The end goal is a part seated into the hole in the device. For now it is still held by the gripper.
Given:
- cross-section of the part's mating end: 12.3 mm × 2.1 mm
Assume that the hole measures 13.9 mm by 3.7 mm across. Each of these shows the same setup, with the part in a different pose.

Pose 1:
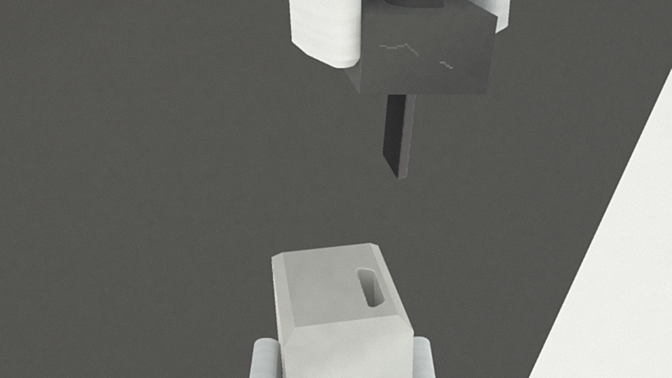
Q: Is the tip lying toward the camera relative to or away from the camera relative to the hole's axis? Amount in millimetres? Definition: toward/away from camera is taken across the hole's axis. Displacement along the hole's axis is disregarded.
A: 3 mm away
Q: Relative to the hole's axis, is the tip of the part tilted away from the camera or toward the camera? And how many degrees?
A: 1.0 degrees toward
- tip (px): [394, 166]
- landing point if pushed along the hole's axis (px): [393, 277]
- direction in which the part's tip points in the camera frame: [-0.05, 0.90, 0.43]

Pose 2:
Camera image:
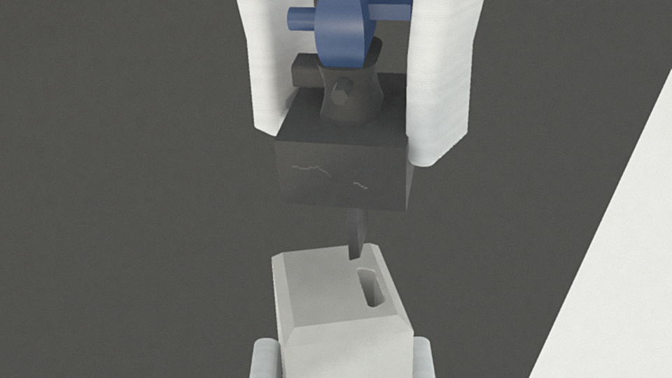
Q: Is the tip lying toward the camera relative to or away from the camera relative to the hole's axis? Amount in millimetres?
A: 2 mm away
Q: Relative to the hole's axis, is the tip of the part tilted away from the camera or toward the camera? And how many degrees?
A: 10.3 degrees away
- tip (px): [359, 240]
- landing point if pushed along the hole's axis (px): [360, 280]
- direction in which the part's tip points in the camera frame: [0.06, 0.80, 0.60]

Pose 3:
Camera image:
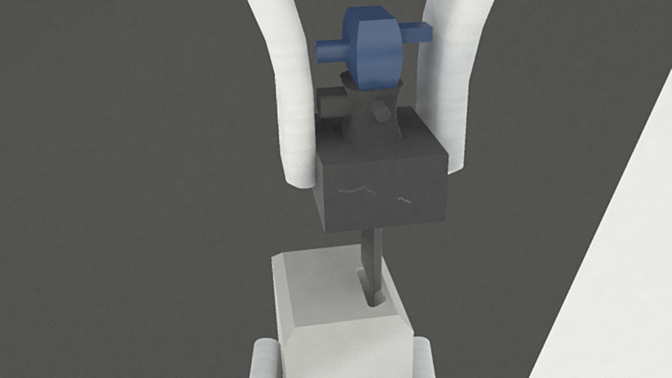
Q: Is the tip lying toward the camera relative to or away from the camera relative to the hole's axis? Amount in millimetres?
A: 0 mm
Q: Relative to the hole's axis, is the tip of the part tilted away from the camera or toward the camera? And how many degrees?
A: 0.2 degrees toward
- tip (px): [371, 276]
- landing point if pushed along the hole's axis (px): [371, 286]
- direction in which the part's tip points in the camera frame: [0.03, 0.90, 0.44]

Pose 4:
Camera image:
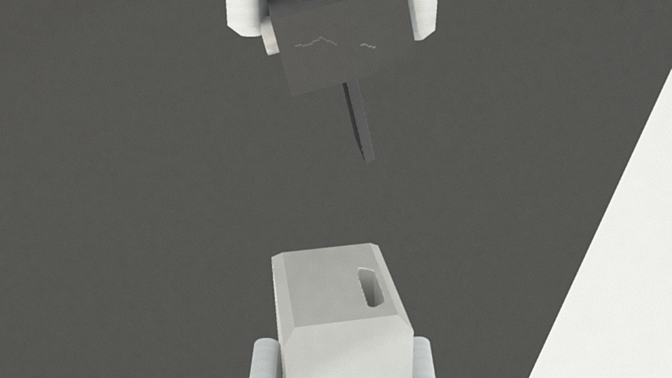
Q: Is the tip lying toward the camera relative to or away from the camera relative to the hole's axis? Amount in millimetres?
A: 5 mm away
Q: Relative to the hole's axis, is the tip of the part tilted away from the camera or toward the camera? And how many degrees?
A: 2.0 degrees away
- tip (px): [365, 150]
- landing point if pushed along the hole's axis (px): [366, 273]
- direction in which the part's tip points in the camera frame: [0.22, 0.86, 0.46]

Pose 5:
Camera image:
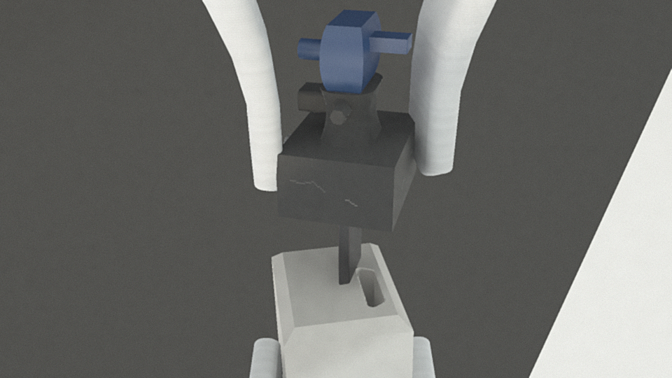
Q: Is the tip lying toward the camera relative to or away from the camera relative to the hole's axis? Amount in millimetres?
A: 4 mm away
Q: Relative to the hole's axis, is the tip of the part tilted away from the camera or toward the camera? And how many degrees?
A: 1.7 degrees away
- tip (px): [350, 269]
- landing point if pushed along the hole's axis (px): [351, 274]
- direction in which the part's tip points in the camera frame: [0.01, 0.88, 0.47]

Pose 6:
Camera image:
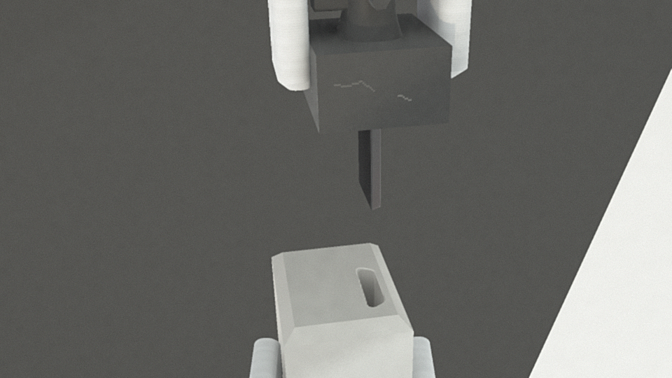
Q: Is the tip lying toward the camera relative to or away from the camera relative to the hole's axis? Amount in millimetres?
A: 0 mm
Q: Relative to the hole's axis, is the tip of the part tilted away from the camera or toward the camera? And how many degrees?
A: 0.0 degrees
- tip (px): [370, 195]
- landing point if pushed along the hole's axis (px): [370, 285]
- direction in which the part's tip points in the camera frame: [0.03, 0.89, 0.45]

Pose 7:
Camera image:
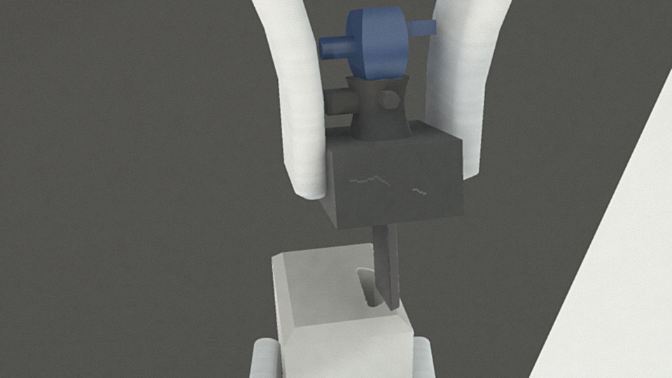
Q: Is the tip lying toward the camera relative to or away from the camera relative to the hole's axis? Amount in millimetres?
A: 10 mm toward
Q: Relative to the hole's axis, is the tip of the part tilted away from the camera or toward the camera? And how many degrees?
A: 12.2 degrees toward
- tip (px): [387, 297]
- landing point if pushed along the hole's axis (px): [387, 316]
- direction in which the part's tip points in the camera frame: [0.07, 0.97, 0.24]

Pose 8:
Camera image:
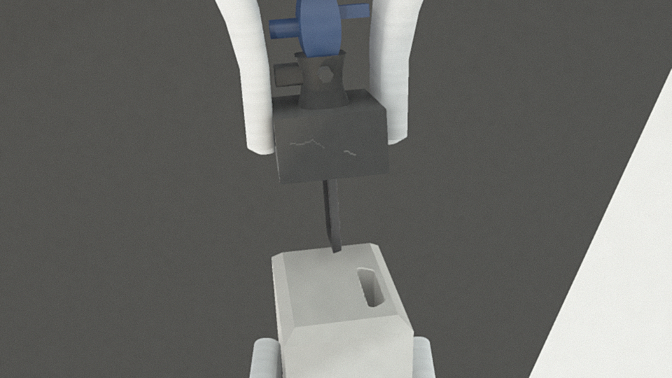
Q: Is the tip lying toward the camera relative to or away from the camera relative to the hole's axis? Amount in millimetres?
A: 13 mm away
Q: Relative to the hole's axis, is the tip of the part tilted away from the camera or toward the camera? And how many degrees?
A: 8.5 degrees toward
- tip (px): [334, 242]
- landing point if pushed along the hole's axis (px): [334, 253]
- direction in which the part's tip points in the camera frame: [0.07, 0.95, 0.31]
